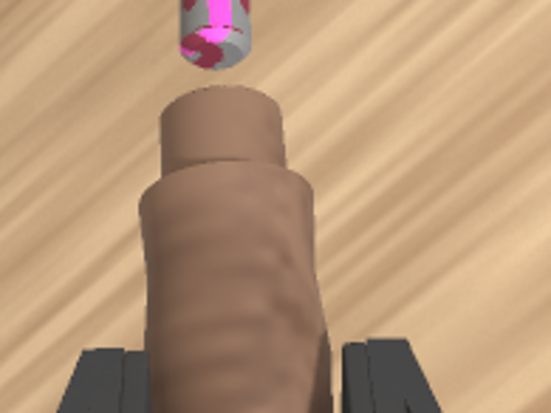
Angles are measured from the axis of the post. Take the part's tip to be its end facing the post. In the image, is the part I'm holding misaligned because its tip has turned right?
No
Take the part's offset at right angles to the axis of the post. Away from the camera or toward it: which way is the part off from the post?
away
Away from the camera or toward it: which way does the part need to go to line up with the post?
toward
